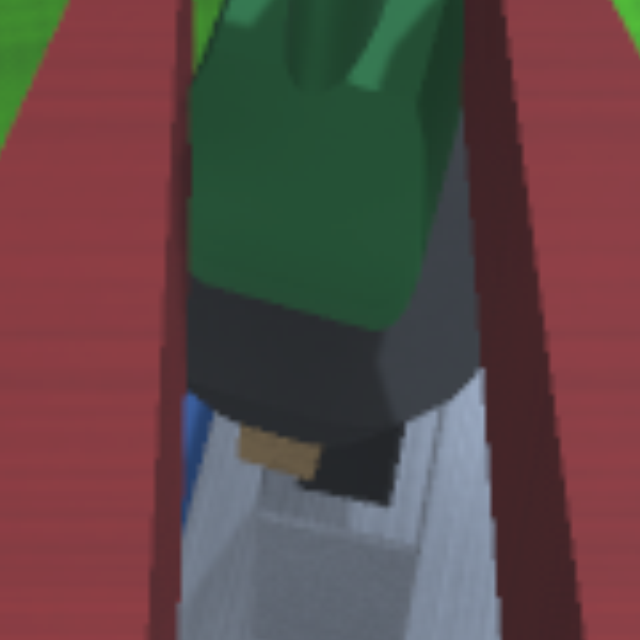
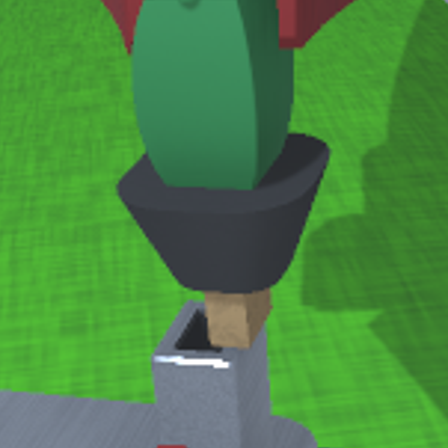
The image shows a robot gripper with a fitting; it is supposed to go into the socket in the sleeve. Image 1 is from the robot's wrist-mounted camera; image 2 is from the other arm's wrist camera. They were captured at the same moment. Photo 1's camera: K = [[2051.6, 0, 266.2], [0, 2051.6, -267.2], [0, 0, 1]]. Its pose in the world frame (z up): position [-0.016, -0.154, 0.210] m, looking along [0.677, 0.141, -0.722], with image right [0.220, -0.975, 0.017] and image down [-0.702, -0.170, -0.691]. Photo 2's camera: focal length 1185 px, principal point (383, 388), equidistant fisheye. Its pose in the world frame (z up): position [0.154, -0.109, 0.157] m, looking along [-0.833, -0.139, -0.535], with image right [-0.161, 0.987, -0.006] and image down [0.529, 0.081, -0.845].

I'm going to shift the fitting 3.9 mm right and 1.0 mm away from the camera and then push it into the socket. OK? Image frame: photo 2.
Not yet. That move goes the wrong way. Turn the fitting 3° counterclockwise, as seen from its top. Shift the fitting 3.9 mm left and 1.0 mm away from the camera. Then slide it straight in.
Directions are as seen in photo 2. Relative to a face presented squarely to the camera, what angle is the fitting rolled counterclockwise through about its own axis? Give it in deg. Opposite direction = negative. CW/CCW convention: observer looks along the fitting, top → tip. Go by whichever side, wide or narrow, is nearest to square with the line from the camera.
-22
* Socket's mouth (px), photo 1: (358, 420)
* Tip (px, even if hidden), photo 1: (293, 408)
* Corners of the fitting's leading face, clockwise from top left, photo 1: (276, 339), (345, 358), (311, 480), (239, 459)
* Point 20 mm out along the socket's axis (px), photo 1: (376, 254)
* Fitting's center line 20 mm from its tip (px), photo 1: (314, 228)
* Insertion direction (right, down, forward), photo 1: [-0.02, 0.69, 0.72]
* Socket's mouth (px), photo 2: (208, 329)
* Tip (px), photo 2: (242, 328)
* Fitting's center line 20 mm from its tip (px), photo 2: (225, 169)
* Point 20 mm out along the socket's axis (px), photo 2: (194, 169)
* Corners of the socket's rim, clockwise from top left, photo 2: (199, 309), (239, 312), (218, 350), (176, 347)
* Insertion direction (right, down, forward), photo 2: [0.01, 0.84, 0.54]
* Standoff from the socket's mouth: 0.4 mm
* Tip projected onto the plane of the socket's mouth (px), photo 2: (242, 330)
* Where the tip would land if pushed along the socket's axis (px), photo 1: (293, 410)
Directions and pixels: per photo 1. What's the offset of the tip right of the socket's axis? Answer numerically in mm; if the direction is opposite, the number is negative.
-4.0
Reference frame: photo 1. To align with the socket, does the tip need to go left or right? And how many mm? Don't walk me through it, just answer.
4.0 mm right
